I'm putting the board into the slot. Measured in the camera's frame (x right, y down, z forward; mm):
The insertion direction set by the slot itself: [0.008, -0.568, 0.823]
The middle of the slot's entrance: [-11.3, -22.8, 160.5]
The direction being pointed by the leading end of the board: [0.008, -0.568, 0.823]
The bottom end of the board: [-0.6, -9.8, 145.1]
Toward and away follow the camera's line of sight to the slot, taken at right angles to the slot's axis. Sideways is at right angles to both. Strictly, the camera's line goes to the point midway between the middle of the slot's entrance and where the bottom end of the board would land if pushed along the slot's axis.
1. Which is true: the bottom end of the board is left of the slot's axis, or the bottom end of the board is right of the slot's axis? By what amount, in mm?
11.0 mm right
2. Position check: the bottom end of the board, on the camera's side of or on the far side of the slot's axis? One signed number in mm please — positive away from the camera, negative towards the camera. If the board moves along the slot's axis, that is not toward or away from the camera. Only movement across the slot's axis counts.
+0.9
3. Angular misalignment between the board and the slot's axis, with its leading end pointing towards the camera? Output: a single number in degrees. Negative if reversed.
0
